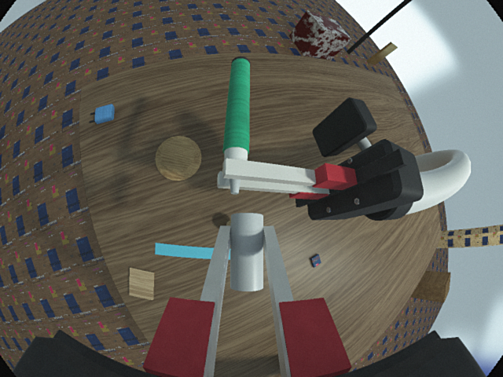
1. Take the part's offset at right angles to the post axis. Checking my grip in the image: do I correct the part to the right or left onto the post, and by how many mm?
Left, 7.9 mm
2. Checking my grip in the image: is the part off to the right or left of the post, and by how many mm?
Right, 7.9 mm
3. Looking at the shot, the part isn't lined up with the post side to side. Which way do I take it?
Left
